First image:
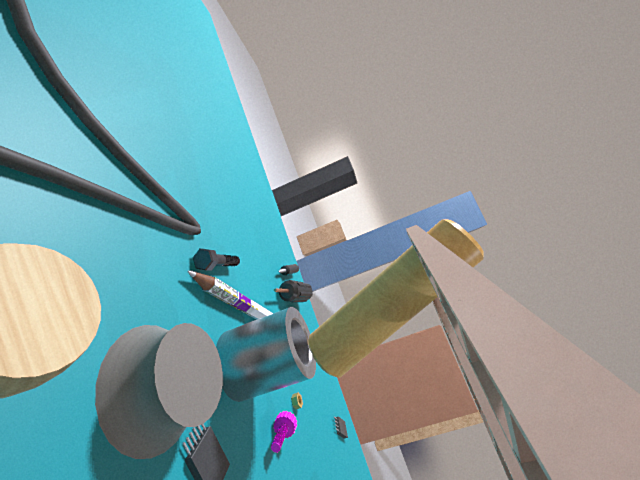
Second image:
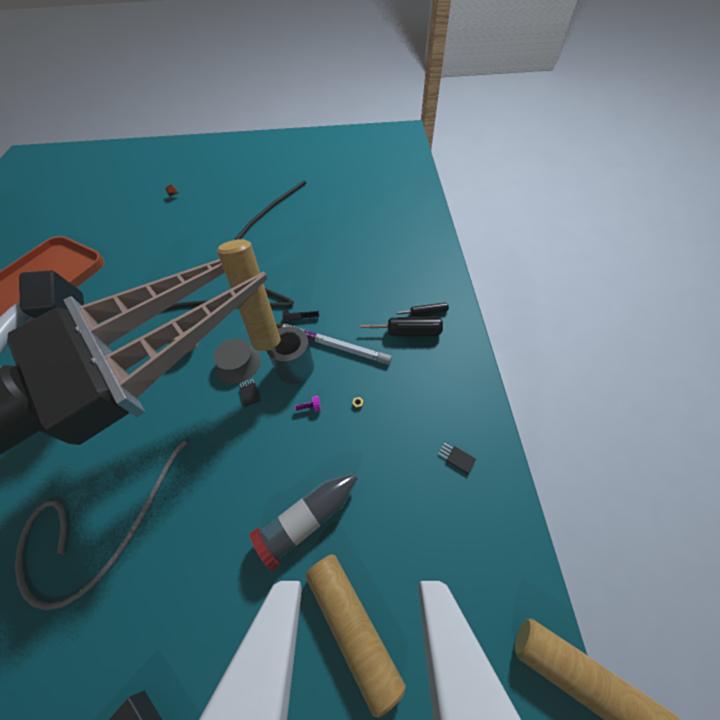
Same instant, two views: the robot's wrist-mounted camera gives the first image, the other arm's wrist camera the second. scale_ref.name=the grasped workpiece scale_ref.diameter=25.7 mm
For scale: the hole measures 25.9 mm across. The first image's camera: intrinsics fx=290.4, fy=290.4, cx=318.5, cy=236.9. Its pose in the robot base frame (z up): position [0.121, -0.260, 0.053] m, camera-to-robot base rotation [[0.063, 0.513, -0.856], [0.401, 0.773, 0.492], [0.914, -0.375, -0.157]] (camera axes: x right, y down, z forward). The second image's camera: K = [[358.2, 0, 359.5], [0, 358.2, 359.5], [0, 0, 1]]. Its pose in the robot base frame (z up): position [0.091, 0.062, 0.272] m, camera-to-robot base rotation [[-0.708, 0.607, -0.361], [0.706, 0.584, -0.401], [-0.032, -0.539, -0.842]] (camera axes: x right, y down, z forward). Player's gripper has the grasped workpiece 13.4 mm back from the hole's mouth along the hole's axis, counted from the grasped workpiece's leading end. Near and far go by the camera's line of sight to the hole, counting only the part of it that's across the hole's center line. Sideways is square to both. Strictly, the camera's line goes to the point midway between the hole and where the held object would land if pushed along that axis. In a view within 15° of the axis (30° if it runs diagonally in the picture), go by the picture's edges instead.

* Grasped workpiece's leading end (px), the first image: (323,356)
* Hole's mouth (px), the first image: (301,341)
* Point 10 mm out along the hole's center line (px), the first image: (317,335)
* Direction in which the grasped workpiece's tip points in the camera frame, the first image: [-0.72, 0.68, 0.15]
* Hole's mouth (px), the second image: (286,343)
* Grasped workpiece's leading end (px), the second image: (267,344)
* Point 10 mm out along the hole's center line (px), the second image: (284,336)
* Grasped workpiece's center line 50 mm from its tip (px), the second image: (250,294)
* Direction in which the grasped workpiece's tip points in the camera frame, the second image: [0.12, 0.79, 0.60]
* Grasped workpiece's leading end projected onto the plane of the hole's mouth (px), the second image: (270,352)
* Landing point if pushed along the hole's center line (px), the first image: (299,364)
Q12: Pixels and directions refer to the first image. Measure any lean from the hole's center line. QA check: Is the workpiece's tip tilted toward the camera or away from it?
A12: The tip is tilted 7.2° away from the camera.
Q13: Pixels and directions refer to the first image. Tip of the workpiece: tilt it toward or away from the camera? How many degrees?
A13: Toward, 7.2°
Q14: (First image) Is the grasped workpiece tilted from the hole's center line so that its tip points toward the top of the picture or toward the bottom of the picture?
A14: Down
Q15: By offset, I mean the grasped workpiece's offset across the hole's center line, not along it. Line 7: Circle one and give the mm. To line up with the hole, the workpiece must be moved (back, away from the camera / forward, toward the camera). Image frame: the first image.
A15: Back, away from the camera, 13.2 mm
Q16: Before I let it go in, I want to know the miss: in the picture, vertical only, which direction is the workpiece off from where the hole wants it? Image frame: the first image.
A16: Down
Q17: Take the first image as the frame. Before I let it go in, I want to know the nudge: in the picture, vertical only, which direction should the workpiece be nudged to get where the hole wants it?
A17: Up
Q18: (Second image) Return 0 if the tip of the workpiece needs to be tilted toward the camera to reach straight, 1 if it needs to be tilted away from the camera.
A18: 1
